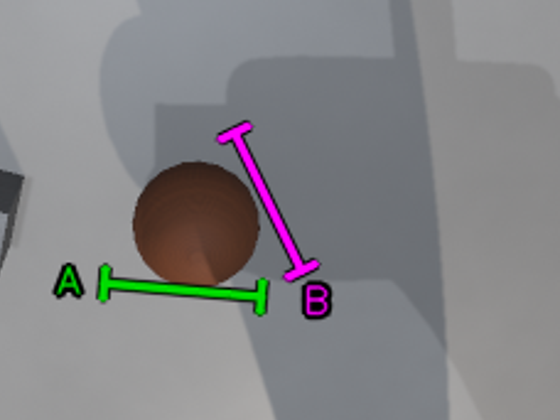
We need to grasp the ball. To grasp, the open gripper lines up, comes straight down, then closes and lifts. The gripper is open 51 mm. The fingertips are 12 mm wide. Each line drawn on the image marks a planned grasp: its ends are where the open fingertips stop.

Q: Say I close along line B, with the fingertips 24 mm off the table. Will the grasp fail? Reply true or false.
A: true
